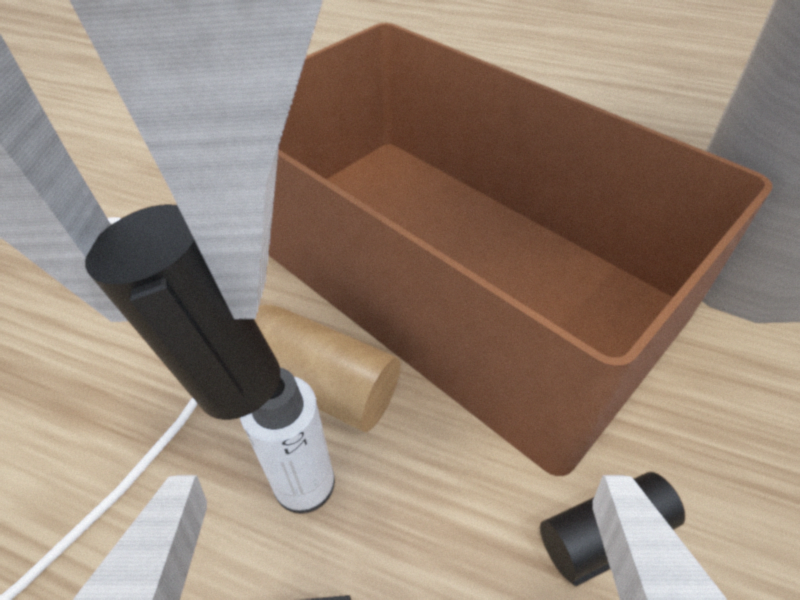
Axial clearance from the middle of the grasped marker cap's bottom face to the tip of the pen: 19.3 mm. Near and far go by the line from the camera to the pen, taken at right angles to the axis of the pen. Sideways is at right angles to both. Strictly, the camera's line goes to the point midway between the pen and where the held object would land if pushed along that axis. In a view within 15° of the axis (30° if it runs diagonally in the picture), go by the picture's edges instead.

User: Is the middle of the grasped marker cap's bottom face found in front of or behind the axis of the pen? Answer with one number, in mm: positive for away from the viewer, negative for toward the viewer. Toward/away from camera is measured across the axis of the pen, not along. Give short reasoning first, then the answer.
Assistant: Leading end at (239, 382), pen at (266, 373)
Gap along the axis ≈ 19.3 mm
Pushed straight on, it lands at (256, 422)
Its miss has a component of 41.4 px toward the viewer
Scale that way ≈ 3.16 px/mm
Offset = 41.4 / 3.16 = 13.1 mm
=> -13.1

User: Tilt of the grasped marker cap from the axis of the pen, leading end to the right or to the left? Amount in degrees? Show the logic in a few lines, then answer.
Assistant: Leading end at (239, 382)
30 mm back along its center line: (180, 296)
If it were straight, that would be at (203, 296)
The difference has a component of 21.9 px to the left
At about 5.59 px/mm, that's 21.9 / 5.59 = 3.9 mm
Its top leans asin(3.9 / 30) = 7° that way, so its leading end points to the right
=> Right, 7°

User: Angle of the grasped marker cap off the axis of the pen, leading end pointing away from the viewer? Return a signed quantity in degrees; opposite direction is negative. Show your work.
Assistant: Leading end at (239, 382)
30 mm back along its center line: (180, 296)
If it were straight, that would be at (203, 296)
The difference has a component of 9.2 px away from the viewer
At about 3.76 px/mm, that's 9.2 / 3.76 = 2.4 mm
Its top leans asin(2.4 / 30) = 5° that way, so its leading end points toward the viewer
=> -5

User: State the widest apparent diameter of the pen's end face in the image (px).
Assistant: 18 px

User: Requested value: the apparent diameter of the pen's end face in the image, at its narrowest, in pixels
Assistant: 14 px

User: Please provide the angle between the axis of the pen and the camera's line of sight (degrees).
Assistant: 35°

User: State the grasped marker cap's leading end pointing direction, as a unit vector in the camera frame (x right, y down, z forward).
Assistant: [0.16, 0.65, 0.74]

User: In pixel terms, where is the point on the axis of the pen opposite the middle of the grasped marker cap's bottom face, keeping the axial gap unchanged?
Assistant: (251, 331)
